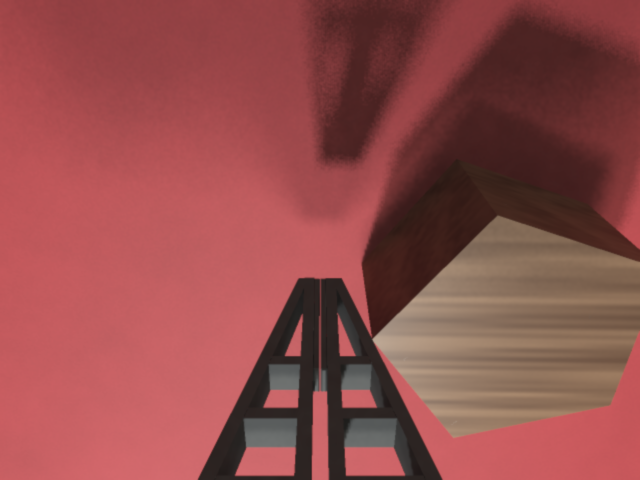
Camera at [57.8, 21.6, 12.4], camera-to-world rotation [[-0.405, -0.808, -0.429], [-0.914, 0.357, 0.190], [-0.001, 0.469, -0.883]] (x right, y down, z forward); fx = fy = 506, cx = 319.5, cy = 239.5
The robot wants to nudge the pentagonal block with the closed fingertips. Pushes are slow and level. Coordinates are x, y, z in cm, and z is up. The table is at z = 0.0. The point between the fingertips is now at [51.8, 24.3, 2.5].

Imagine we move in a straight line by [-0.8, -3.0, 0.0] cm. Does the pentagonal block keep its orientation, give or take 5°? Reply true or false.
false
